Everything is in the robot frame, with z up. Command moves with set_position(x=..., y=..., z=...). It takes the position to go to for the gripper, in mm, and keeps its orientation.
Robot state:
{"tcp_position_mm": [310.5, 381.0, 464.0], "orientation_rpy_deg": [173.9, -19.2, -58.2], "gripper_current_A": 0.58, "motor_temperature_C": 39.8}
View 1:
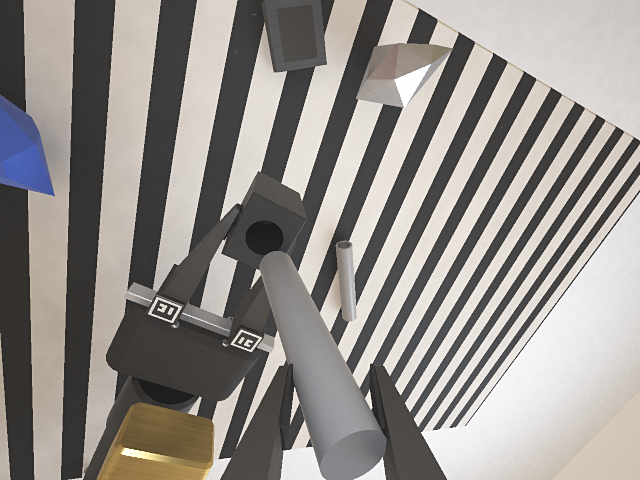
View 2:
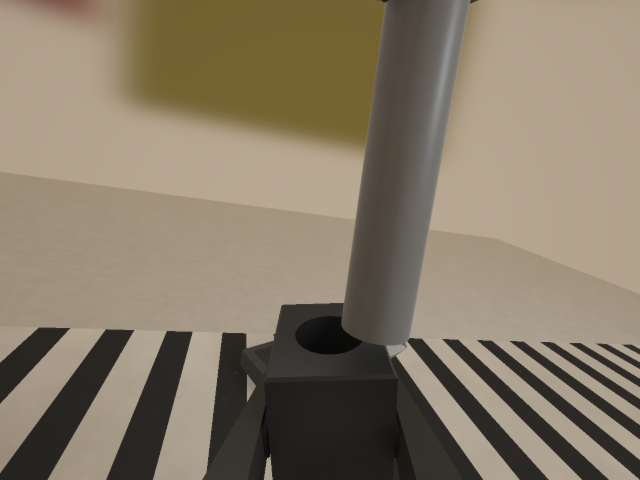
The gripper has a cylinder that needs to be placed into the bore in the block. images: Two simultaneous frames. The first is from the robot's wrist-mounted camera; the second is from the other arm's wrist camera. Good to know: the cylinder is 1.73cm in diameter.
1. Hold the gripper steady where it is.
set_position(x=310.5, y=381.0, z=464.0)
